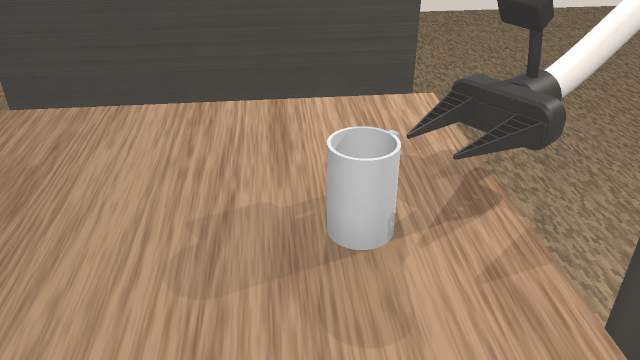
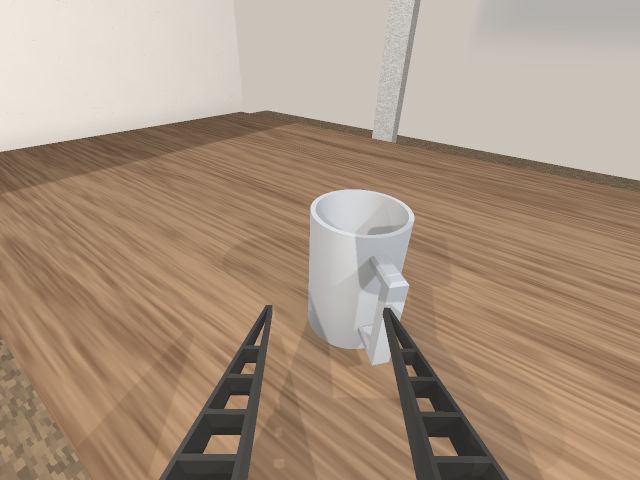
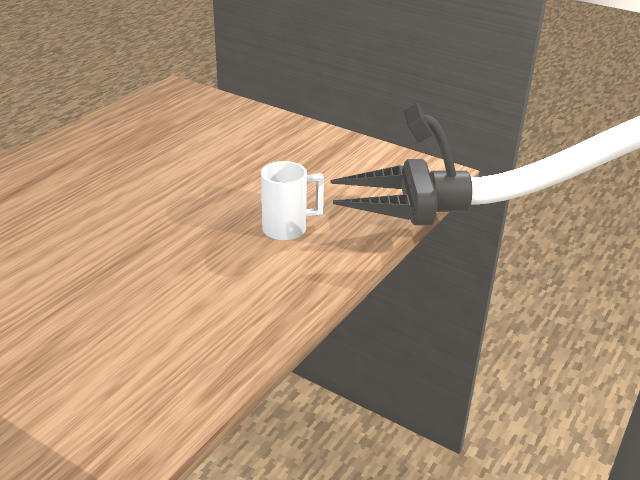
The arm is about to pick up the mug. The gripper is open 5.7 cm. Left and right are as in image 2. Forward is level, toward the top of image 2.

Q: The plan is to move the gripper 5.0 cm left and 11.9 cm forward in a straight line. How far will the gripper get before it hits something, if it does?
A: About 4.3 cm
